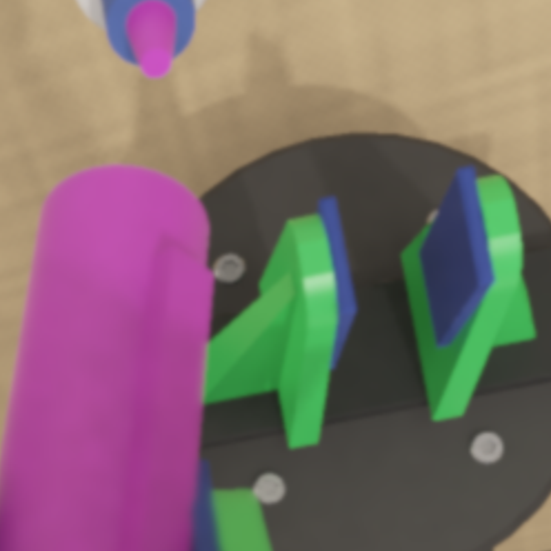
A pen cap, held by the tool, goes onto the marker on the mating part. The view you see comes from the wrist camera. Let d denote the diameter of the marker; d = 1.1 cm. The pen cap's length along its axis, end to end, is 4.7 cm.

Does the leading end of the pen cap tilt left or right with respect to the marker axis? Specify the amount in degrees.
10° right
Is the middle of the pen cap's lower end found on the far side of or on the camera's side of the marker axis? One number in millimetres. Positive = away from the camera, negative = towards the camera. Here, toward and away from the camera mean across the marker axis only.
-1.6
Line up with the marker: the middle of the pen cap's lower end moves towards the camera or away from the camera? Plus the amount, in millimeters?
1.6 mm away
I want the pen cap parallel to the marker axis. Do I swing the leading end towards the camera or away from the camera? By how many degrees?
10° away
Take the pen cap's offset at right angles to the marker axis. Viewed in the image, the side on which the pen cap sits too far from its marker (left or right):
Left
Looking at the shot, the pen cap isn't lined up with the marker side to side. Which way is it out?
Left
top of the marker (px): [156, 63]
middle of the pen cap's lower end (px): [123, 226]
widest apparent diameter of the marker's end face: 32 px
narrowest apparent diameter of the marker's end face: 28 px
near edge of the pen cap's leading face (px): [112, 162]
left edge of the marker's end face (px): [140, 66]
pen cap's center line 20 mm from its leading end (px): [100, 407]
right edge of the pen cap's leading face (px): [208, 225]
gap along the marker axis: 28.8 mm
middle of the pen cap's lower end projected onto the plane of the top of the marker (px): [108, 56]
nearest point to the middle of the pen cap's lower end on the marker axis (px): [177, 233]
